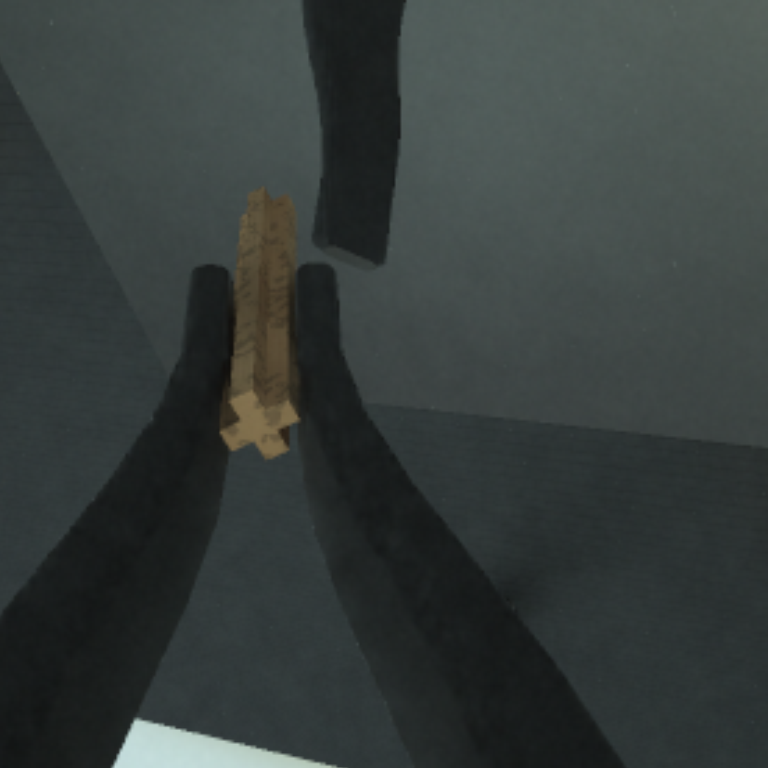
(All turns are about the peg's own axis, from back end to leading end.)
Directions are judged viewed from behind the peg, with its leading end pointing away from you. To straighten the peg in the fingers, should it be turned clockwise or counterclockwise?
Clockwise
